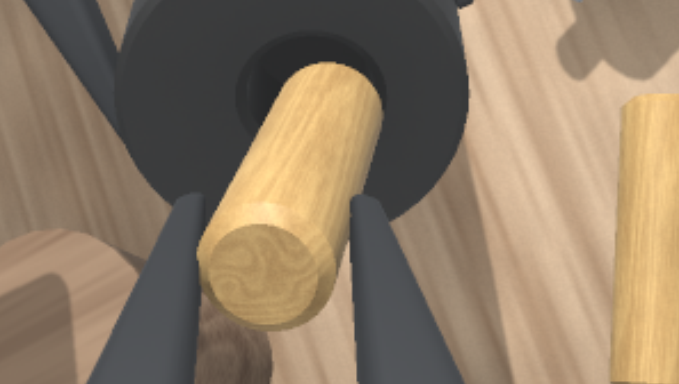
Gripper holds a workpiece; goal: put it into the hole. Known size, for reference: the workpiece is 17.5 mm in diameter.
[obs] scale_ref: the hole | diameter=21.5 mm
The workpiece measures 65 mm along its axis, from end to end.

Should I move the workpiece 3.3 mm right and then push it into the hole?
No. That move goes the wrong way. Swing the workpiece's rear end 7° right and 12° to the far side, pivoting on its tip. Shift the workpiece 3.3 mm left. Then push it straight in.
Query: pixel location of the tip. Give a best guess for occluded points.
(330, 110)
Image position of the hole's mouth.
(310, 99)
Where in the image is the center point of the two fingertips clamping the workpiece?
(277, 214)
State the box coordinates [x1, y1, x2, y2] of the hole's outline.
[246, 40, 375, 154]
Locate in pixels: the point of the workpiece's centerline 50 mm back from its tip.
(282, 228)
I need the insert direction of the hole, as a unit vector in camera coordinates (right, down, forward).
[0.08, -0.58, 0.81]
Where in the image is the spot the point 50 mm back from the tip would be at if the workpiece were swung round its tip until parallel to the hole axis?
(328, 296)
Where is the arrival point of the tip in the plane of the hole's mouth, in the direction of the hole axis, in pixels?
(330, 104)
